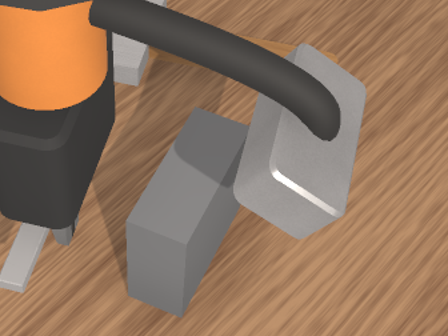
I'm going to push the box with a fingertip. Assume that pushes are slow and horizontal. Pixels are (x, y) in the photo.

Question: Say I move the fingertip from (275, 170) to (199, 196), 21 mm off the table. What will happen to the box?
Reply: It slides, and turns counterclockwise by about 30° (seen from above).
